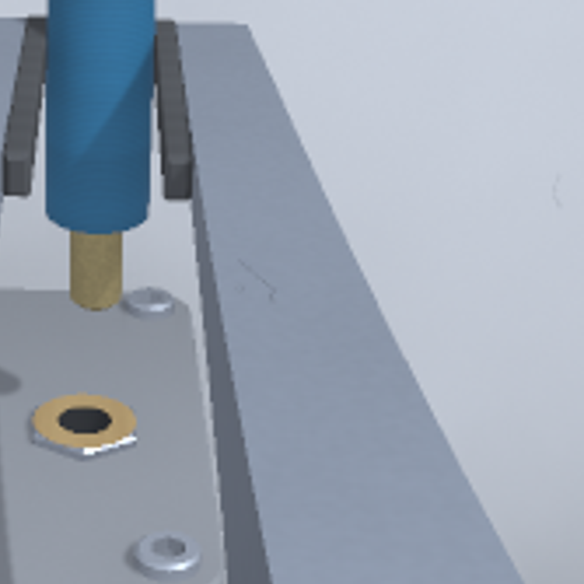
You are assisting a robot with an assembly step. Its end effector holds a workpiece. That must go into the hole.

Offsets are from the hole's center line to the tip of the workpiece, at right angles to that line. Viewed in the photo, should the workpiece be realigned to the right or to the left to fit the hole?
Left
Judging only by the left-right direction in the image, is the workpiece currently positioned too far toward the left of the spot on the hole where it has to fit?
No
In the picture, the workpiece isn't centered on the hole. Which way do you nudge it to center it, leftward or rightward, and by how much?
Leftward, 0.9 mm
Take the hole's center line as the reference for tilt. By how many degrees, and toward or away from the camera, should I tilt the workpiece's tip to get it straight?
2 degrees, toward the camera.
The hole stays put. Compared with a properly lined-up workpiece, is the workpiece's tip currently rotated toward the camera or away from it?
The tip is rotated 2° away from the camera.
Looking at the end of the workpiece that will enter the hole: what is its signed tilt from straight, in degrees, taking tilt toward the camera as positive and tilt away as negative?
-2°
